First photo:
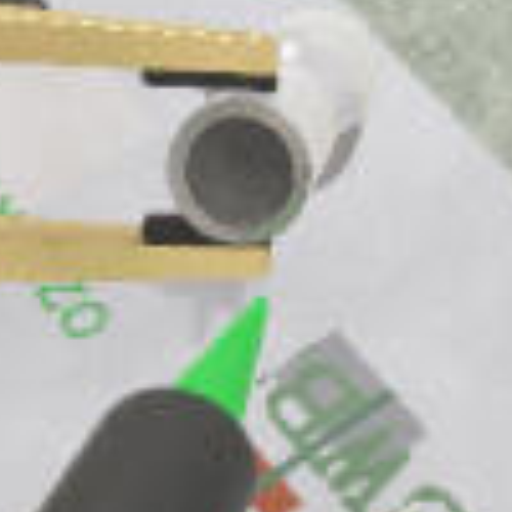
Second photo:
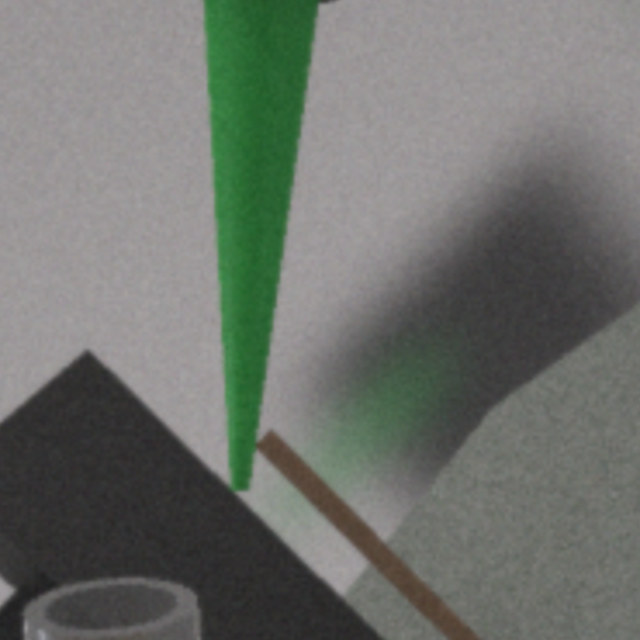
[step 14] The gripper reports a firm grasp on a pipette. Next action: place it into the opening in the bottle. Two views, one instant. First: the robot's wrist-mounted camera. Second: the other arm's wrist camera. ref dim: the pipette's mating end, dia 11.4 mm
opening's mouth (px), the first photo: (239, 172)
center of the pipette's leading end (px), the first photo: (261, 304)
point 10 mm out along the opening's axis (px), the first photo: (229, 184)
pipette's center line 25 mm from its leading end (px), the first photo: (224, 373)
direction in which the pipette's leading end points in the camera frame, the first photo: [0.10, -0.41, 0.90]
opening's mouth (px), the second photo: (111, 605)
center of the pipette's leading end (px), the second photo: (240, 488)
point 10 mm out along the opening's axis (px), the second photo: (103, 521)
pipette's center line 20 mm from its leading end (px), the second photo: (247, 311)
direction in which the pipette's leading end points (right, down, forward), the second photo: [-0.07, 0.92, 0.39]
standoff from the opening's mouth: 12.2 mm
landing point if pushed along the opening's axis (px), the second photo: (244, 588)
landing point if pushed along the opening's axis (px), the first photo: (271, 284)
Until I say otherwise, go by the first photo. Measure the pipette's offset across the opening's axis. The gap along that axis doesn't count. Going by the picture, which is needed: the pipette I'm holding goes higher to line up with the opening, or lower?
higher
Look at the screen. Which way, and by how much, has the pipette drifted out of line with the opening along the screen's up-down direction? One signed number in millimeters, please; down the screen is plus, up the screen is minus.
+15.4 mm
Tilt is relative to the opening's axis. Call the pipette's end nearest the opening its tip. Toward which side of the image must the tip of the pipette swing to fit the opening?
Left
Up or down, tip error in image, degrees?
Up 5°
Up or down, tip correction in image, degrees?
Down 5°
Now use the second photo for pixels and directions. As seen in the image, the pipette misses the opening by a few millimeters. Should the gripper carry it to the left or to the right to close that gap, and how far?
To the left, 15.6 mm
